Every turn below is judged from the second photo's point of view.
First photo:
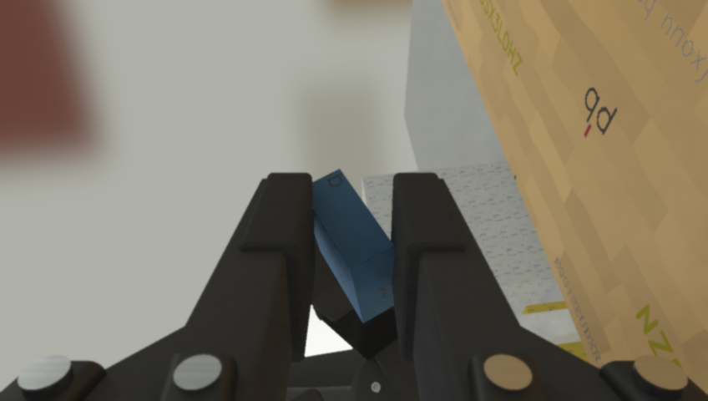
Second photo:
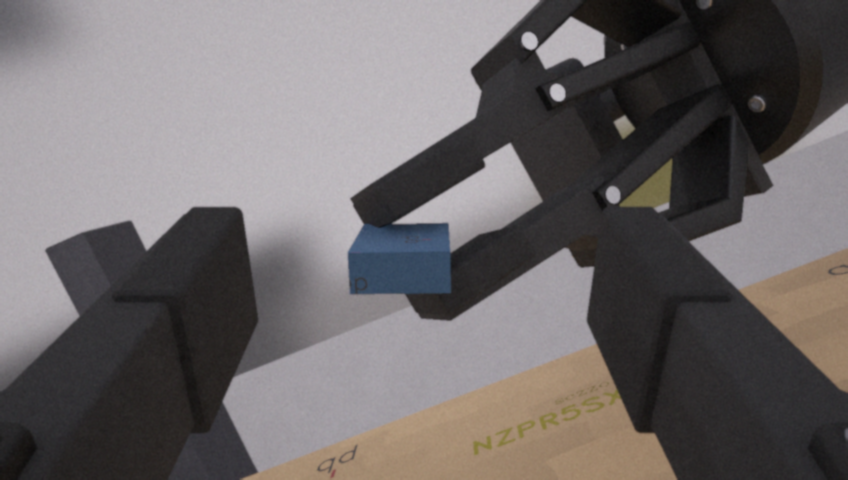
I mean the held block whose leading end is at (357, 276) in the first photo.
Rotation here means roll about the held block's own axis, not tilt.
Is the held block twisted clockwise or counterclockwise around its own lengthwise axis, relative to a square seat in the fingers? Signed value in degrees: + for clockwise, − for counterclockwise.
28.9
